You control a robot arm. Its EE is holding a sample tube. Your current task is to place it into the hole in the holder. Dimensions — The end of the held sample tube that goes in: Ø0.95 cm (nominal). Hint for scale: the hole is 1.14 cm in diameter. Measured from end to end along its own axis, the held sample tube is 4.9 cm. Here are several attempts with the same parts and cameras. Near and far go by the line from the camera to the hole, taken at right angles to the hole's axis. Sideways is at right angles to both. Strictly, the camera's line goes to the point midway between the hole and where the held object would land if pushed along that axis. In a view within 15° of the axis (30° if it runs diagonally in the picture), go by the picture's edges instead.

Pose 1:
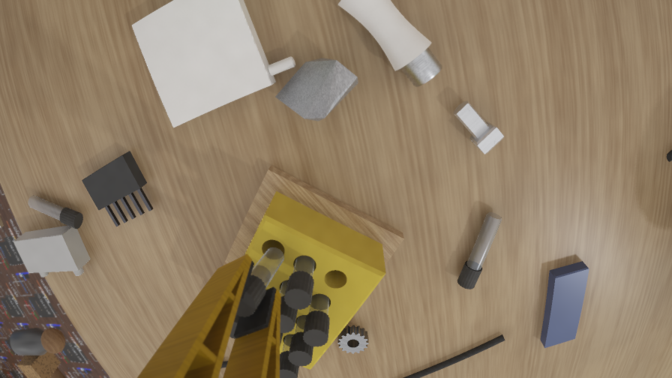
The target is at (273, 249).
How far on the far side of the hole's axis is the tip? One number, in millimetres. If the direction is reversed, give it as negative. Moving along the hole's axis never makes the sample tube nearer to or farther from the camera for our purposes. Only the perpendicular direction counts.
2.3
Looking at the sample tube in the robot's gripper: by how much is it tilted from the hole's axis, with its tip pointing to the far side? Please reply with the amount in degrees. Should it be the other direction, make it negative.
8
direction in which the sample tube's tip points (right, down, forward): [0.12, -0.21, 0.97]

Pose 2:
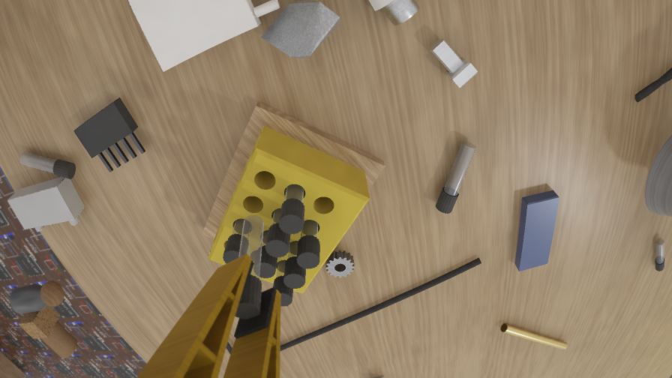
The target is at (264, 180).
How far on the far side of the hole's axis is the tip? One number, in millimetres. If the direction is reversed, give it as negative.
5.0
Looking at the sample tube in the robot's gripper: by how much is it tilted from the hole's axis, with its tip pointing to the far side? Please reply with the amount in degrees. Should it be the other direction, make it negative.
-6
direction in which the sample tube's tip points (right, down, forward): [-0.07, -0.64, 0.77]

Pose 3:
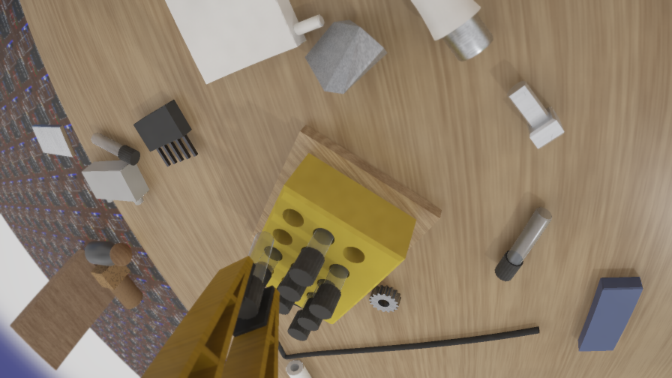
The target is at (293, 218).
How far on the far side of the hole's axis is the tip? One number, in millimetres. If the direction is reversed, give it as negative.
9.3
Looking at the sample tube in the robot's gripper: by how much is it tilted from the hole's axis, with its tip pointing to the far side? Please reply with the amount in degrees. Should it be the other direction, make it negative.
21
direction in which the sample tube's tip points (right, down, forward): [0.01, -0.43, 0.90]

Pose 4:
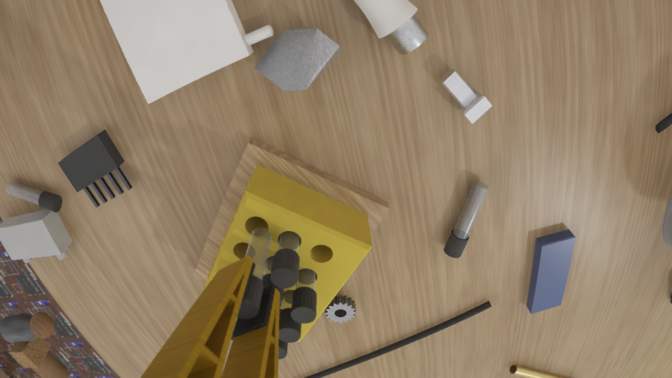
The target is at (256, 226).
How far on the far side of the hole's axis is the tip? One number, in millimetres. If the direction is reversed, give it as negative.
2.8
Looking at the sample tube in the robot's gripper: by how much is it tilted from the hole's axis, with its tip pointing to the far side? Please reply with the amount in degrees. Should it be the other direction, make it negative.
0
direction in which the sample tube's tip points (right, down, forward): [-0.01, -0.48, 0.88]

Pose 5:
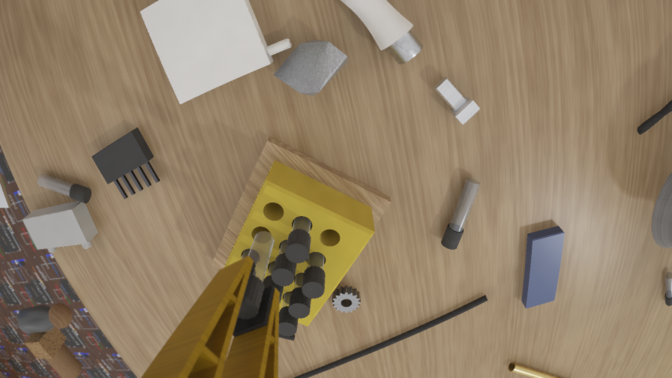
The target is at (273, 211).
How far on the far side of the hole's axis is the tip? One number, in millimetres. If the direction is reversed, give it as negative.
0.0
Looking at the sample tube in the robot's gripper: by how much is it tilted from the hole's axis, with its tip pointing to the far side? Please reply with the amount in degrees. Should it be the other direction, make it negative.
0
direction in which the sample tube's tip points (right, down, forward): [0.01, -0.43, 0.90]

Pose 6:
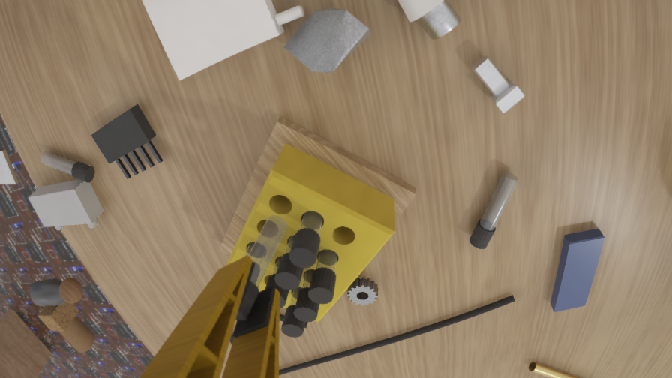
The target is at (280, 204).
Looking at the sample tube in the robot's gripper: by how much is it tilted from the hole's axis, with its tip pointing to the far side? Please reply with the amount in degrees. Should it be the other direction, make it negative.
-16
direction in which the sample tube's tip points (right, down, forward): [0.29, -0.68, 0.67]

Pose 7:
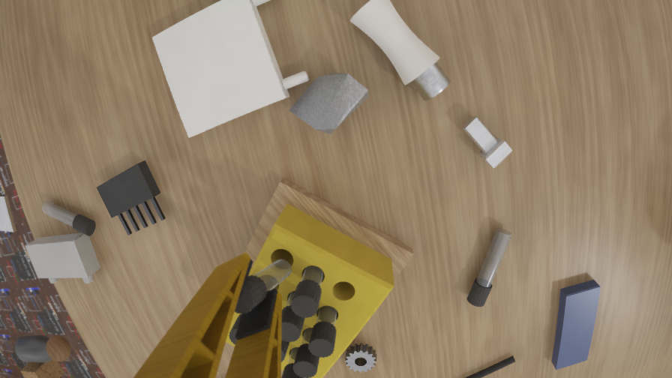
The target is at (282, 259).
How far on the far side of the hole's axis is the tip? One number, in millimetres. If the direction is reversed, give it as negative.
3.7
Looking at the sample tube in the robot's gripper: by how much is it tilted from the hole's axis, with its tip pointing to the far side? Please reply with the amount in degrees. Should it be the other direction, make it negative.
10
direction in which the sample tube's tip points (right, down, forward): [0.21, -0.05, 0.98]

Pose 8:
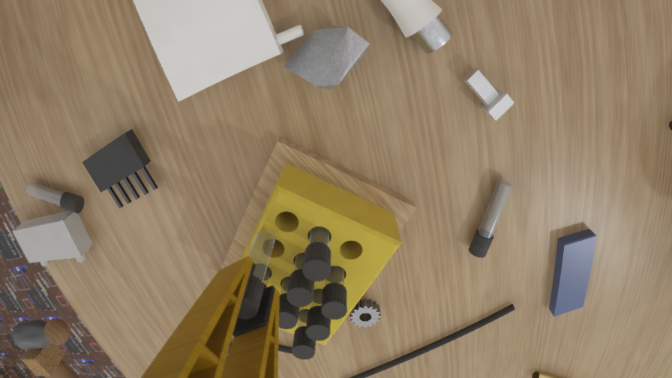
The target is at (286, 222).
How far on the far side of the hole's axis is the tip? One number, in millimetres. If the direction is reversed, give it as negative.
9.9
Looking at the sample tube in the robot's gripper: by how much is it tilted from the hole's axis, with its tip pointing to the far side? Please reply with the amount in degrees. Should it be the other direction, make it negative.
-1
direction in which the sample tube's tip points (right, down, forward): [0.03, -0.43, 0.90]
